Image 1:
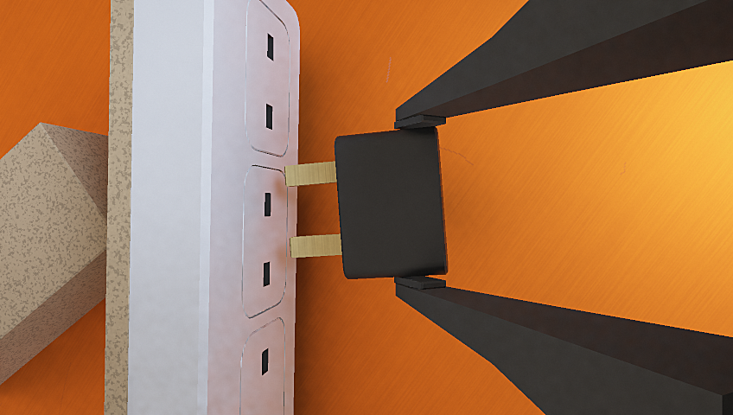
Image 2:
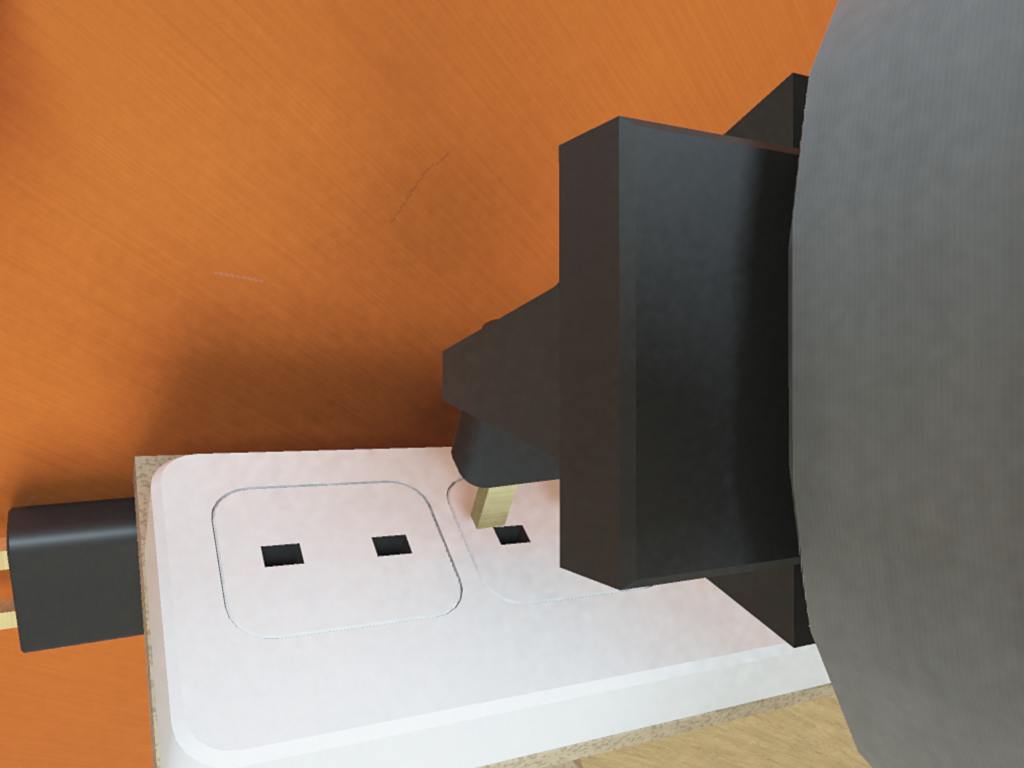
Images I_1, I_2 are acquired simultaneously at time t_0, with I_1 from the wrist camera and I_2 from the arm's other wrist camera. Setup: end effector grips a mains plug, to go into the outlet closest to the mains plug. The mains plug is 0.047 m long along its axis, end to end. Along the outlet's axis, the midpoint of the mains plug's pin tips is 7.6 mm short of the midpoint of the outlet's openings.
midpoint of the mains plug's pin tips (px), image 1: (288, 211)
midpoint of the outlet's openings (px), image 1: (267, 239)
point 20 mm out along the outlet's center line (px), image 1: (328, 241)
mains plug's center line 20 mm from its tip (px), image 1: (351, 207)
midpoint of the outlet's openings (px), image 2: (554, 531)
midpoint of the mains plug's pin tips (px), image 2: (533, 515)
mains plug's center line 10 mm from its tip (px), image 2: (545, 482)
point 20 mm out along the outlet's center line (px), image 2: (586, 467)
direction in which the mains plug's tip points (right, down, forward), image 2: [-0.23, 0.78, 0.59]
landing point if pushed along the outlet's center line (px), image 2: (522, 538)
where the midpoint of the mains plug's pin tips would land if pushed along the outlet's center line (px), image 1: (266, 211)

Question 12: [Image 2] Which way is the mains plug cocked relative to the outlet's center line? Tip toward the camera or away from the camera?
away

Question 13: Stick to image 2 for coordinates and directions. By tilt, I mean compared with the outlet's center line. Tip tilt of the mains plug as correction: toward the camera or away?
As correction, the tip should be tilted 3° toward the camera.

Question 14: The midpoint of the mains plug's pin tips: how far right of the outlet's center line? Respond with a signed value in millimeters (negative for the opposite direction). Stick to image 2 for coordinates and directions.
-6

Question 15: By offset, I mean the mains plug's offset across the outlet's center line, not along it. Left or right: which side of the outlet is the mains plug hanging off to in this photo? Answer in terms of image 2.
left

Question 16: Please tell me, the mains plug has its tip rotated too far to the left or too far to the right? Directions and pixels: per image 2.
Too far to the right.

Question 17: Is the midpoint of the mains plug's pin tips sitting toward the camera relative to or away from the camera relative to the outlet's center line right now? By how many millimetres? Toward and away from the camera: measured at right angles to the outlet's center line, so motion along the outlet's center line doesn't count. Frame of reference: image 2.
7 mm toward

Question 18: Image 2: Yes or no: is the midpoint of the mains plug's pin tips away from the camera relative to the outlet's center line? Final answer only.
no
